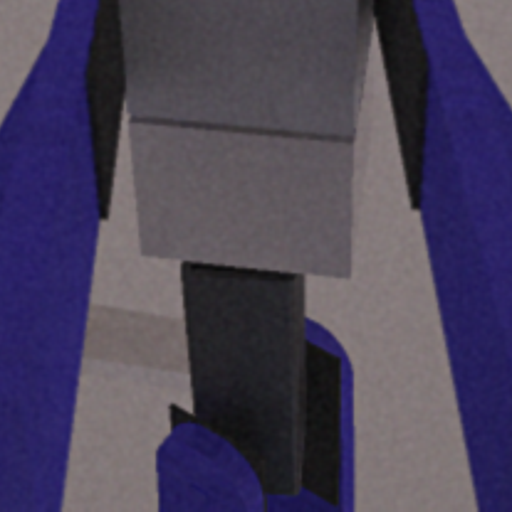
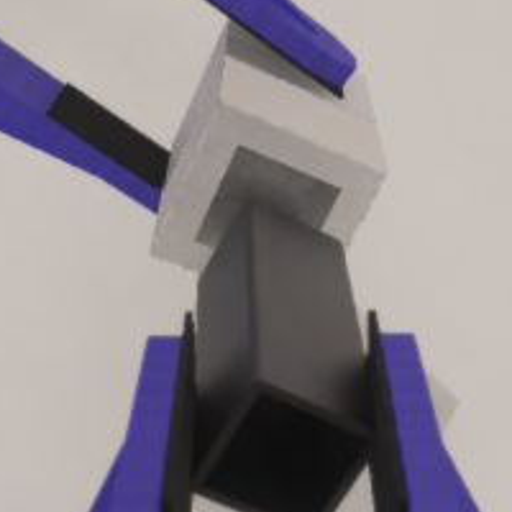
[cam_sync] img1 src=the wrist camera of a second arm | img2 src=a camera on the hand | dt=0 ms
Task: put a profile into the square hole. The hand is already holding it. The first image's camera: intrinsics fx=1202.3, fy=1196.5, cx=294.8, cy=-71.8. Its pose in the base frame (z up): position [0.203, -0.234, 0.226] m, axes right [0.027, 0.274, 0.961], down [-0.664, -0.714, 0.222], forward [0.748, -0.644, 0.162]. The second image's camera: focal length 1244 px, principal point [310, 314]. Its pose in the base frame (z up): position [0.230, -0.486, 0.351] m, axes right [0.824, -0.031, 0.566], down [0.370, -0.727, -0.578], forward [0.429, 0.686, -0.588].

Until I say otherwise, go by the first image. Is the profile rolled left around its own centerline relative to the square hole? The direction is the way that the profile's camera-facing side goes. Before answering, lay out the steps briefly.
Across its tip, its midline runs from [187, 231] to [300, 237]
Matched to the square hole, that would run from [188, 228] to [299, 240]
So it's rolled about 4° right
=> no
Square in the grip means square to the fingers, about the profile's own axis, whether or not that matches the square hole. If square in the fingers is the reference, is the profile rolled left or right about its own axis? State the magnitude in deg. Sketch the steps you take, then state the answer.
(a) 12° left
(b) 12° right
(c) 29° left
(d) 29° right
Across its tip, its midline runs from [187, 231] to [300, 237]
Square in the fingers, that would run from [198, 212] to [290, 258]
So it's rolled about 29° right
=> d
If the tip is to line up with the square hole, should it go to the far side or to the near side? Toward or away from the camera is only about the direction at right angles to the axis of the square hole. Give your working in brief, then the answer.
The first image: tip at [243, 234], square hole at [263, 196]
The second image: tip at [269, 265], square hole at [267, 215]
Let g be the gap along the axis, d the offset away from the first image's camera, and s the offset to the right in the first image
s ≈ -2.7 mm
In the first image it looks 4.9 mm out along the axis: 0.73 g - 0.68 d - 0.01 s = 4.9
In the second image it looks 6.7 mm out along the axis: 0.38 g + 0.54 d - 0.75 s = 6.7
Solving: g = 8.9 mm, d = 2.4 mm
=> near side
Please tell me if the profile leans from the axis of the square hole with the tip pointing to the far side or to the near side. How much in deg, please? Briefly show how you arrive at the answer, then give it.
Tip at [243, 234]
30 mm back along its center line: [251, 378]
If it were straight, that would be at [249, 384]
The difference has a component of 6.0 px to the far side
At about 5.7 px/mm, that's 6.0 / 5.7 = 1.1 mm
Its back end leans asin(1.1 / 30) = 2° that way, so its tip points to the near side
=> 2° to the near side
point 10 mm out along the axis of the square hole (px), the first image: [264, 252]
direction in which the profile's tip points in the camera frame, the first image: [-0.01, -0.84, -0.54]
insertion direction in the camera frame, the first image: [-0.01, -0.86, -0.51]
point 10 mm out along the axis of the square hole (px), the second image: [267, 244]
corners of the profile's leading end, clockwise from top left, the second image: [246, 194], [346, 243], [291, 331], [194, 286]
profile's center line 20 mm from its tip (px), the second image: [275, 336]
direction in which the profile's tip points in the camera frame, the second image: [-0.06, -0.46, 0.88]
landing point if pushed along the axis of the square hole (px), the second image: [269, 238]
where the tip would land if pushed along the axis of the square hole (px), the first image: [242, 184]
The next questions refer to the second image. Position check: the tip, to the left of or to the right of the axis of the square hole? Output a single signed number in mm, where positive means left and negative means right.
-0.3
